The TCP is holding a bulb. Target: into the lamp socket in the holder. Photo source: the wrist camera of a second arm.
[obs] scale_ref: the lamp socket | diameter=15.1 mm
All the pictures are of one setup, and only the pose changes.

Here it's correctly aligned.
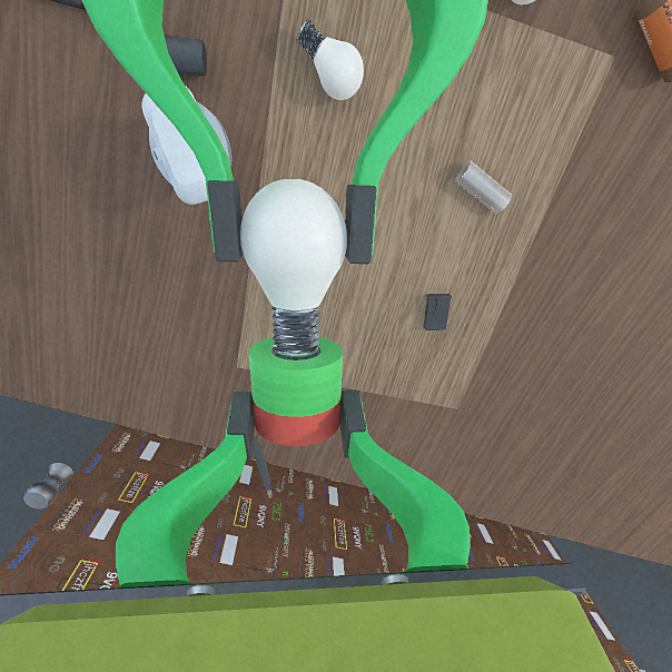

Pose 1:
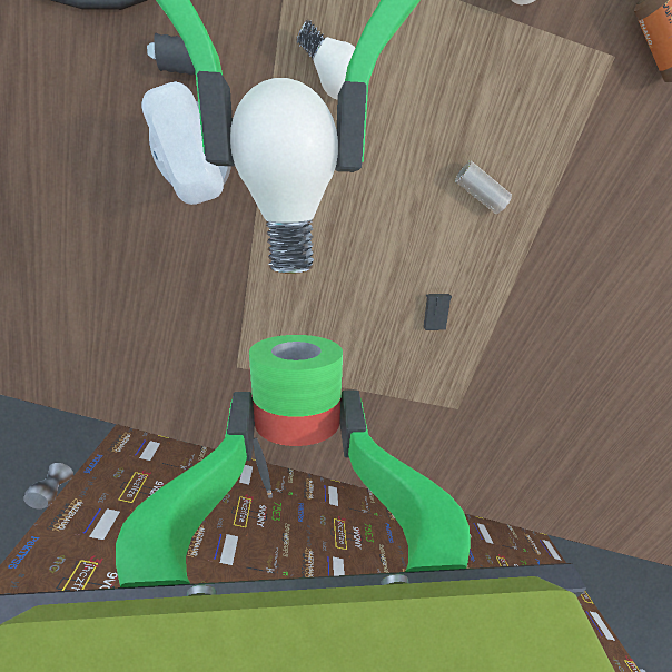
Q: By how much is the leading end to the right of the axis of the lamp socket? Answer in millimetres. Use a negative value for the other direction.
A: -1

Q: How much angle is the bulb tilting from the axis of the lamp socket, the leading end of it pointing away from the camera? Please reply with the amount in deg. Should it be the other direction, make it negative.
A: 5

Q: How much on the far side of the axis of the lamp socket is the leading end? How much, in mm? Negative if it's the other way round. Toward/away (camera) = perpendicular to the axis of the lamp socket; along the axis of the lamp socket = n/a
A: 14

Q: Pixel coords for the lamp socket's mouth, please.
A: (296, 350)

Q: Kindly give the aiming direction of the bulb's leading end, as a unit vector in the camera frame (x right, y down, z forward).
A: [0.00, 0.82, 0.57]

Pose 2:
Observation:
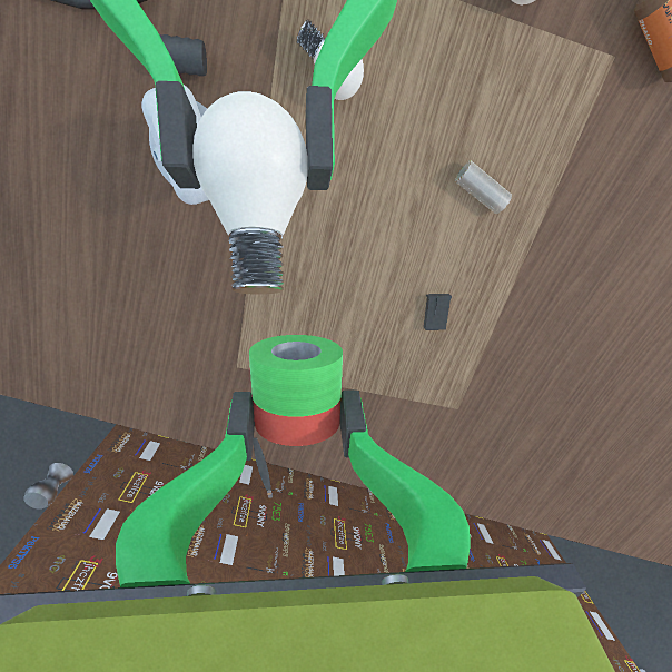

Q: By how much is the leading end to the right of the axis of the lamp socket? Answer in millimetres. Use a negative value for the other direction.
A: -10

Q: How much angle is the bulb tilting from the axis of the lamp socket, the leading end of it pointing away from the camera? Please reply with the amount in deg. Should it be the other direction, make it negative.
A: -21

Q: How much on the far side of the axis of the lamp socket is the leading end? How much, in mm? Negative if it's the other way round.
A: -6

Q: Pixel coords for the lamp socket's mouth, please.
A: (296, 350)

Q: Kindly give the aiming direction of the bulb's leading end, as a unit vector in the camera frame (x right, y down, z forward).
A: [0.02, 0.99, 0.16]

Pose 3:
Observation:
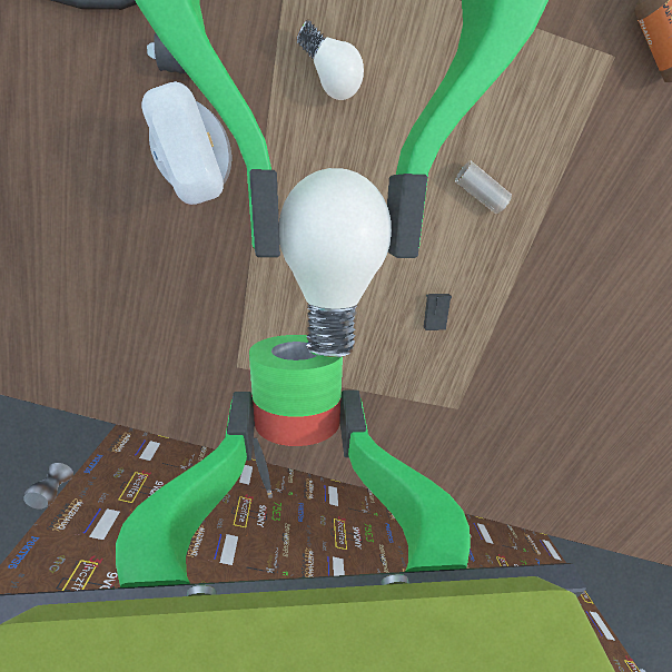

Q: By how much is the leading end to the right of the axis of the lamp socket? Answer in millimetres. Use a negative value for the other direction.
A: 10

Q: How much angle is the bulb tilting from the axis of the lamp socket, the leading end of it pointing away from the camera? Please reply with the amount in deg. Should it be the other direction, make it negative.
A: 1

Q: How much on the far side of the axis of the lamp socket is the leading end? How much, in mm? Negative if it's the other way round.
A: -5

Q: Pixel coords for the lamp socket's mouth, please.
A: (296, 350)

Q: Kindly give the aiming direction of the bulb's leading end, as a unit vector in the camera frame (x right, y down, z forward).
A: [-0.04, 0.86, 0.51]

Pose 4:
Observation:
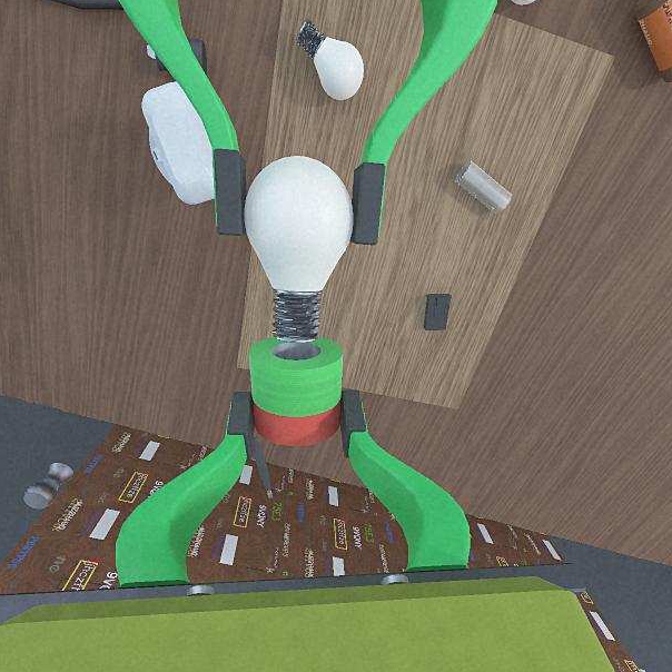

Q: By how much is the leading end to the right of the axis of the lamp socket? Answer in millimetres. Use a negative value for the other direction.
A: 0

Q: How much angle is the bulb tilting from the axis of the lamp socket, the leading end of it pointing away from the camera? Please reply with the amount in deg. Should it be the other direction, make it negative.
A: -5

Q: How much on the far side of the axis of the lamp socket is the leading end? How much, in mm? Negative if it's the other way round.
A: -3

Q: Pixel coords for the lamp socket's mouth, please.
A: (296, 350)

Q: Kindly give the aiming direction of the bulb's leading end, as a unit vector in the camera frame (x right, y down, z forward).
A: [-0.07, 0.90, 0.42]

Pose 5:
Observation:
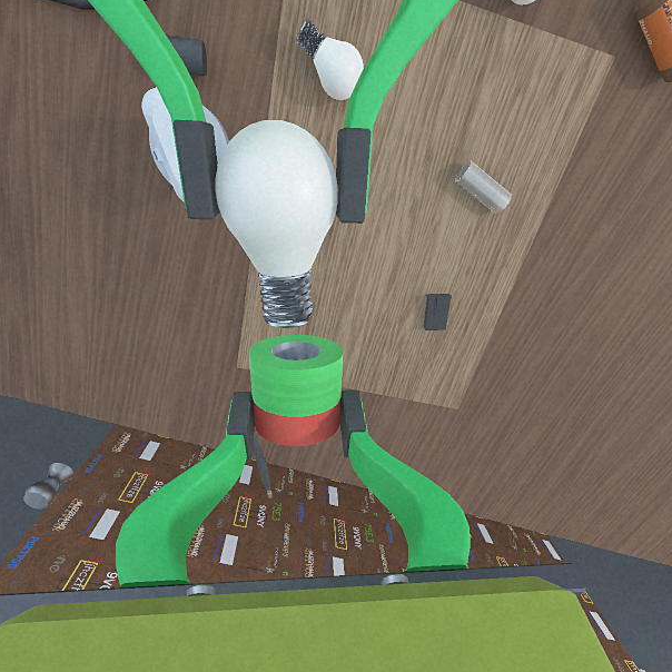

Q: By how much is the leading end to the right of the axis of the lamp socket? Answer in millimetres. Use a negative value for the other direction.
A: -2

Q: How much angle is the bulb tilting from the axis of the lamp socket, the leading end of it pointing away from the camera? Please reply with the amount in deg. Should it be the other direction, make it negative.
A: 7

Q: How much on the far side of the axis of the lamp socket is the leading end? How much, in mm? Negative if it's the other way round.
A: -4

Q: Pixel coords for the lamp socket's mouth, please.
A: (296, 350)

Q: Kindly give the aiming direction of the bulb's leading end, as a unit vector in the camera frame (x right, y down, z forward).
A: [0.01, 0.79, 0.61]

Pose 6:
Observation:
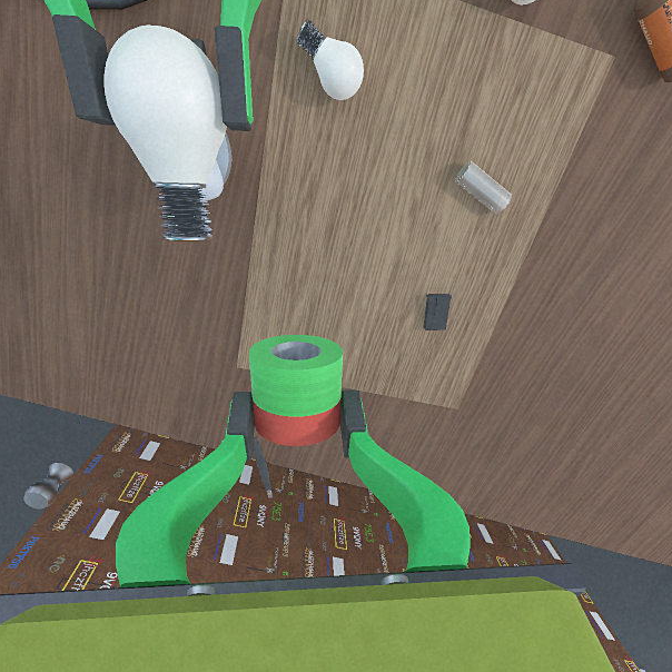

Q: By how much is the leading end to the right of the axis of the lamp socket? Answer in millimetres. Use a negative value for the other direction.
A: -29

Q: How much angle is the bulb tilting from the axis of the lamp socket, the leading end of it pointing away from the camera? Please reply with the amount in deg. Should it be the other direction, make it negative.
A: 0

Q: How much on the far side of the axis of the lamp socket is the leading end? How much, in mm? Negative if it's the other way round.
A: 16

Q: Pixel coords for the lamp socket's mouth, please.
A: (296, 350)

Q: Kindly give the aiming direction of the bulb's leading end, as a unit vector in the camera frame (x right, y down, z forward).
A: [-0.03, 0.87, 0.50]

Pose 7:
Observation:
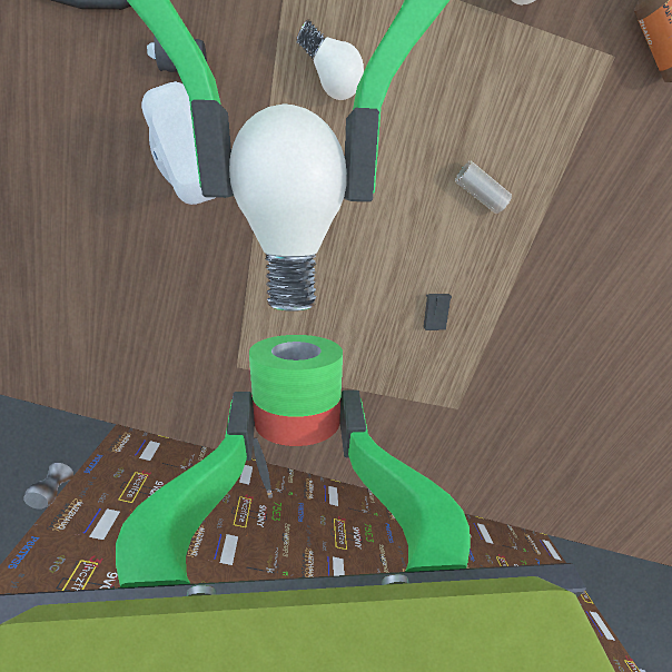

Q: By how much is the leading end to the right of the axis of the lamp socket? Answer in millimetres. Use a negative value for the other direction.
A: -1

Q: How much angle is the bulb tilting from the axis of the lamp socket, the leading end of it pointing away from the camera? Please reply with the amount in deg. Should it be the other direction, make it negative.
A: 0

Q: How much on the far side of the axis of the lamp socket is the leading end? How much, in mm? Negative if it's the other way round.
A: -2

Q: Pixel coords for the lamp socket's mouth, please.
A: (296, 350)

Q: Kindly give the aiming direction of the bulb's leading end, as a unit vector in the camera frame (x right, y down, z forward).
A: [-0.03, 0.87, 0.50]
